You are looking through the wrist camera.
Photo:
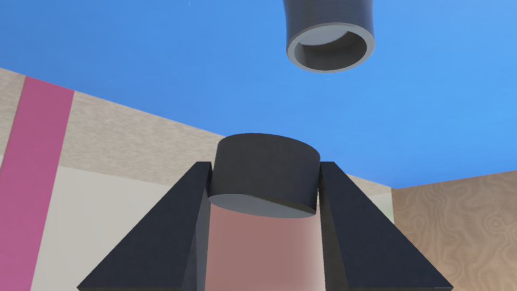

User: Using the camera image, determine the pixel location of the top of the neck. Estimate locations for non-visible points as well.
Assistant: (329, 51)
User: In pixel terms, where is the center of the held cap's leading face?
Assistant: (268, 152)
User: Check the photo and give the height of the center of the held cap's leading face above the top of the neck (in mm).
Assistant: 39.3 mm
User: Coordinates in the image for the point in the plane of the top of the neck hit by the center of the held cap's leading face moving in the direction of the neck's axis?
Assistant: (270, 58)
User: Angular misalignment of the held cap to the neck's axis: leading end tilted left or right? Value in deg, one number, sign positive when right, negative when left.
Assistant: 5
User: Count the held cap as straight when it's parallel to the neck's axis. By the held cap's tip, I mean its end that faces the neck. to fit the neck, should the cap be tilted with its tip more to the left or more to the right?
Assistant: left
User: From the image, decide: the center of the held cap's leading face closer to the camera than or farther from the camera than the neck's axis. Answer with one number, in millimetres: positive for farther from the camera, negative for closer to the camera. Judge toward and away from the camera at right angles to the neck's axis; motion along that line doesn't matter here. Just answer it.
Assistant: 3.0
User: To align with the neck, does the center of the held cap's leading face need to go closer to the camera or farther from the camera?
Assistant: closer
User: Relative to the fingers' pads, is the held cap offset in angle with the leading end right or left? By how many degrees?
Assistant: right, 7°
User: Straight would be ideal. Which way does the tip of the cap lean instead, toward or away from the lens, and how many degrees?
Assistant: Away from the lens, 2°
